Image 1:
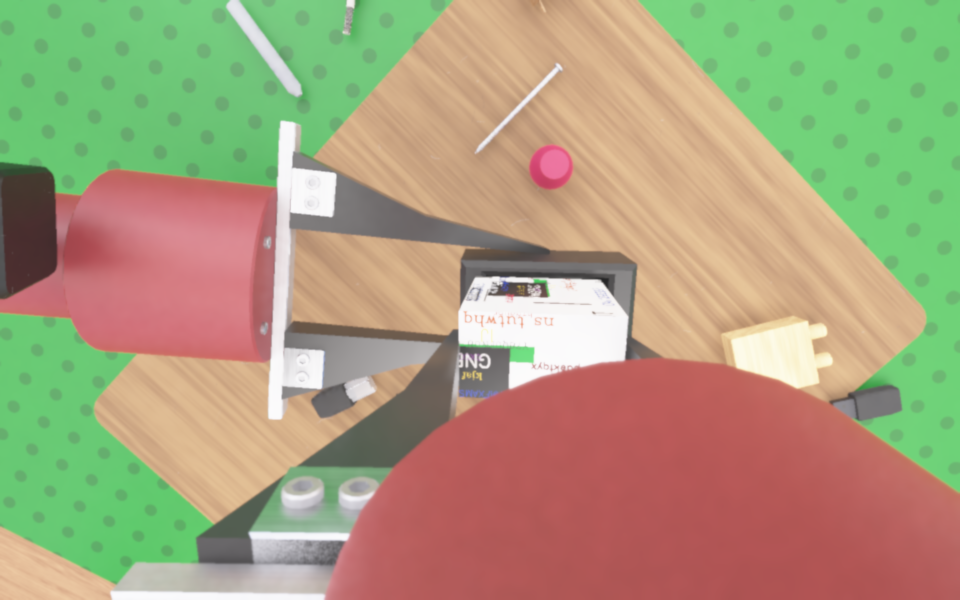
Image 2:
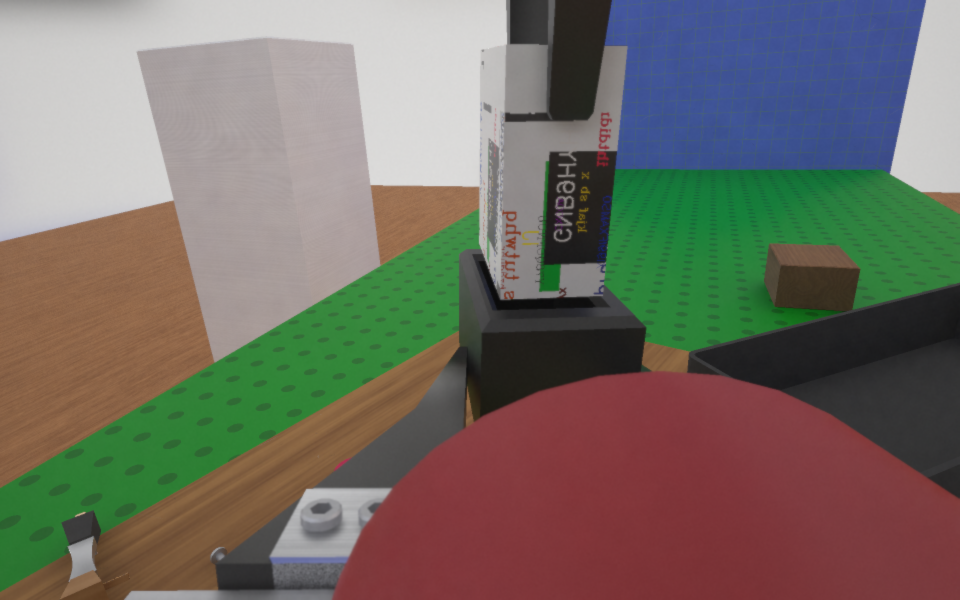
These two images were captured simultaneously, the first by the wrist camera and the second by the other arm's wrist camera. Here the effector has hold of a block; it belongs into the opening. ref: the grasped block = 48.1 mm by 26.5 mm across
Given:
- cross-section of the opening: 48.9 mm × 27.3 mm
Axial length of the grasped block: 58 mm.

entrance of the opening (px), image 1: [546, 310]
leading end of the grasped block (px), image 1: [536, 311]
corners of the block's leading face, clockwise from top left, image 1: [475, 276], [600, 280], [595, 346], [474, 341]
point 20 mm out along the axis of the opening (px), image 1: [550, 324]
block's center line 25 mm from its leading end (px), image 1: [537, 328]
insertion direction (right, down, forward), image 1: [0.04, -0.23, 0.97]
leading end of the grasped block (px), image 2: [533, 266]
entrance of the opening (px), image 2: [532, 277]
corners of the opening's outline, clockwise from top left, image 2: [478, 255], [556, 254], [601, 304], [499, 307]
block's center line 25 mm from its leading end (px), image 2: [537, 180]
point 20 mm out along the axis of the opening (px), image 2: [535, 211]
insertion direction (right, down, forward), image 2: [-0.02, 0.94, 0.35]
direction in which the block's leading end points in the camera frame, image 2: [-0.01, 0.92, 0.39]
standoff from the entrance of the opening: 4.7 mm
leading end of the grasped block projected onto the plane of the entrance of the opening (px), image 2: [532, 281]
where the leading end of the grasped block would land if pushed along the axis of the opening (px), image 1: [535, 308]
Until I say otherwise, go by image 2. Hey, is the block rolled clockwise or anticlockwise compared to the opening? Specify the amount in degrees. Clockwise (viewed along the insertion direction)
0 degrees
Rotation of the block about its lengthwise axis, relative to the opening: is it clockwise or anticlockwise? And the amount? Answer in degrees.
0 degrees
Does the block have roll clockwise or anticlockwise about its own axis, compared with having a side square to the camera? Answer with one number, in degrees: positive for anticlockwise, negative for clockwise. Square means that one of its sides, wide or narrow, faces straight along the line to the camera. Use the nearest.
+12
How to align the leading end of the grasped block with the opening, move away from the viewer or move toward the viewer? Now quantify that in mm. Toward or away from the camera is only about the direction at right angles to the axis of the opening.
4.4 mm away
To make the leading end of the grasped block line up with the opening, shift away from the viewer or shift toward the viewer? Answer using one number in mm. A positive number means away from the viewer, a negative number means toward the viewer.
+4.4
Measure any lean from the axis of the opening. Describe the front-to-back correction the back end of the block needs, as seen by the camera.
Leaning away from the camera
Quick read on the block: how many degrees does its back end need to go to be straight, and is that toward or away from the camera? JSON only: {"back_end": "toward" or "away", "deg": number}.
{"back_end": "away", "deg": 2}
